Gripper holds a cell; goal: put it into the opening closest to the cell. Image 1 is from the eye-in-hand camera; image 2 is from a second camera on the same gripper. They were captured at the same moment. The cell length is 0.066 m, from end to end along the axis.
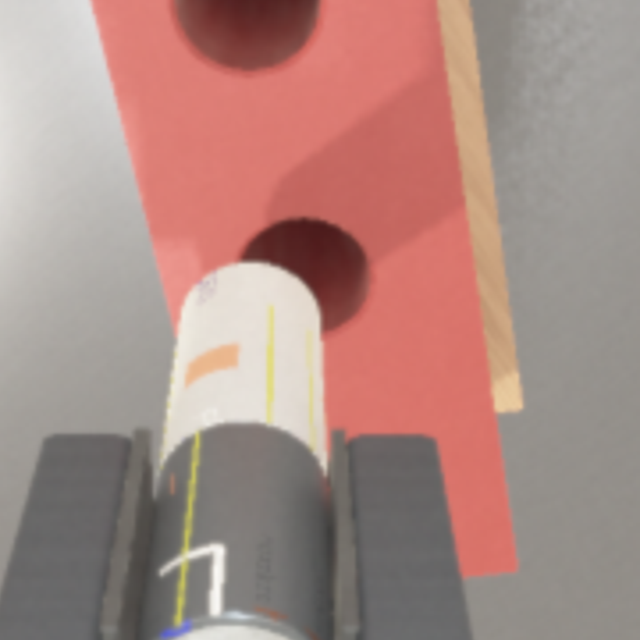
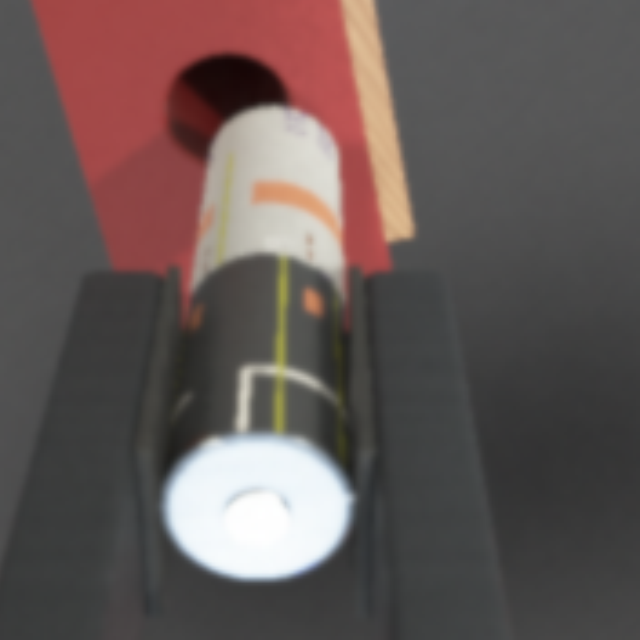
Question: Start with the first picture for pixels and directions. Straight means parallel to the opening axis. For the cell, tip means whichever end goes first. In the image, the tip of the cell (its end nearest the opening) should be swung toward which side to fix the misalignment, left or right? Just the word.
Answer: right

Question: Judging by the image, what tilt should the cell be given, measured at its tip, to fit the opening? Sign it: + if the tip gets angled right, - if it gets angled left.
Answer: 3°

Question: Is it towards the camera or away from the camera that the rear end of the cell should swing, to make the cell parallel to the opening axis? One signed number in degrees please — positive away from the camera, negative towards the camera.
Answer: 1
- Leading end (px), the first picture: (250, 323)
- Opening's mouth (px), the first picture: (304, 280)
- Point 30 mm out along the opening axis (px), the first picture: (295, 398)
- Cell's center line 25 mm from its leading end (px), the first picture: (245, 432)
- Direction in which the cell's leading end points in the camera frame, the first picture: [0.00, -0.43, 0.90]
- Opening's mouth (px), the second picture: (228, 112)
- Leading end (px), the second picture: (273, 163)
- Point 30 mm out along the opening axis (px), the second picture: (225, 218)
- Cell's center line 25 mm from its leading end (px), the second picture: (269, 264)
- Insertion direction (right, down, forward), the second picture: [-0.05, -0.42, 0.91]
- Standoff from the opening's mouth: 14.1 mm
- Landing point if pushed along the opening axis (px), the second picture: (271, 117)
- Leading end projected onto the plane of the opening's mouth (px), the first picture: (257, 272)

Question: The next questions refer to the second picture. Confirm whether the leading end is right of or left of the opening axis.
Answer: Right

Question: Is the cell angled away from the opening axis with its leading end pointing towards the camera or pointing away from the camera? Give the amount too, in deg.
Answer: 0°
